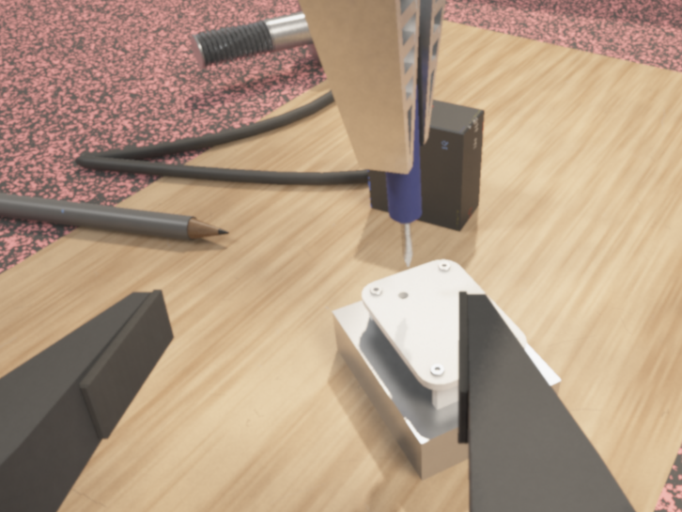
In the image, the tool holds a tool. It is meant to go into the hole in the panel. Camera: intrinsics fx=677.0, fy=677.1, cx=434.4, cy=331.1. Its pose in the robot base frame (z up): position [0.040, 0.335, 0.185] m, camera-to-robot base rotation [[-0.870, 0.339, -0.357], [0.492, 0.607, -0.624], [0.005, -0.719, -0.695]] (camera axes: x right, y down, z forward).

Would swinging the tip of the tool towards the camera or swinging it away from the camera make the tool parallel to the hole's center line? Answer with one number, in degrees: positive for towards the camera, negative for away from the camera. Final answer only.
0
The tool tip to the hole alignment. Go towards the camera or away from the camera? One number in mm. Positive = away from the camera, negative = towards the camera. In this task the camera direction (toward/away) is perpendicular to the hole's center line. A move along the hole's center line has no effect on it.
+0.5
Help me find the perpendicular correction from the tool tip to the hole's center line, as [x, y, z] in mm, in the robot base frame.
[1.5, -1.3, 0.0]
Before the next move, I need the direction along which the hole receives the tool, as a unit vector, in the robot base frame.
[0.00, 0.00, -1.00]
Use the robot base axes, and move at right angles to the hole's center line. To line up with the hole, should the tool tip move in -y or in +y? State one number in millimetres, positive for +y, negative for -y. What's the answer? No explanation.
-1.3
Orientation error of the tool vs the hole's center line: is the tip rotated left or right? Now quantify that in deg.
1 deg right
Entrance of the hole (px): (403, 295)
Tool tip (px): (408, 266)
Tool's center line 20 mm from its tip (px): (405, 215)
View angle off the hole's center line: 49 deg
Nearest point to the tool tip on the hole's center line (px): (402, 265)
